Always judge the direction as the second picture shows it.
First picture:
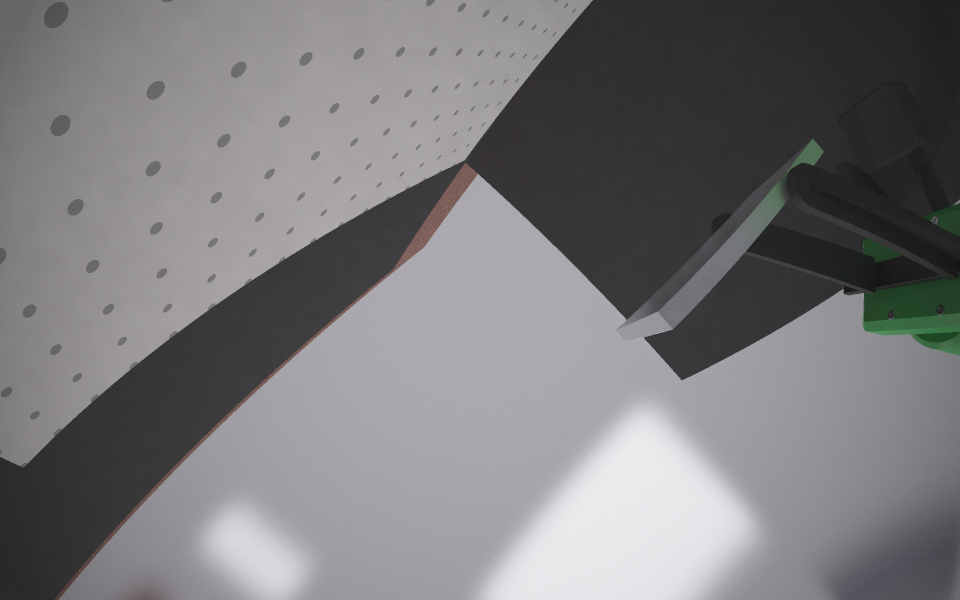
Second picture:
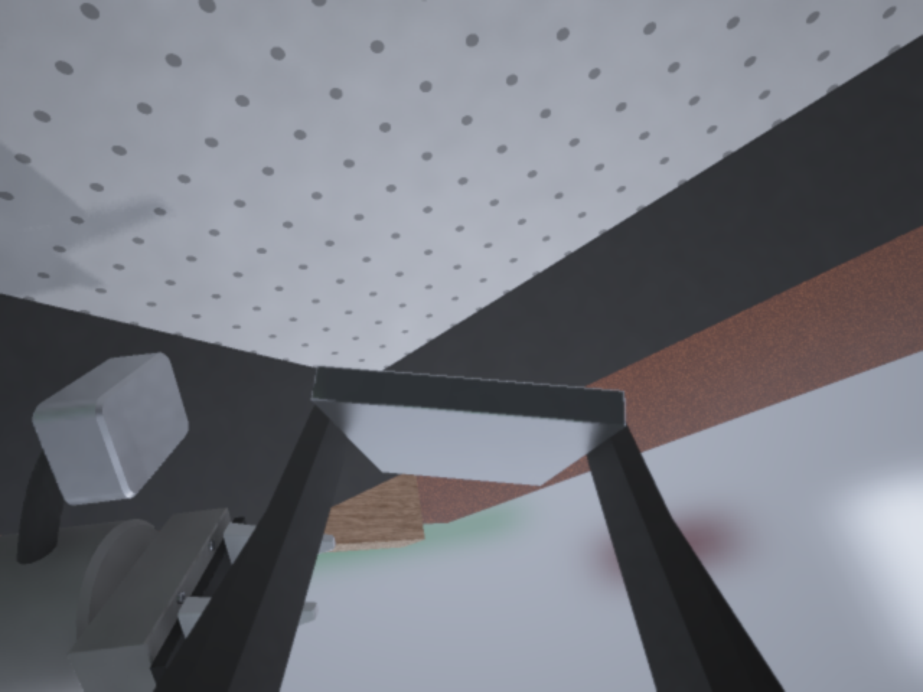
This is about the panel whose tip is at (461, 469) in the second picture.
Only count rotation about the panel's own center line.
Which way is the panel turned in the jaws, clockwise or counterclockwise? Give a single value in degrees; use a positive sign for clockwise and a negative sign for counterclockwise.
5
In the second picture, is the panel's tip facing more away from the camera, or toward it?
Away
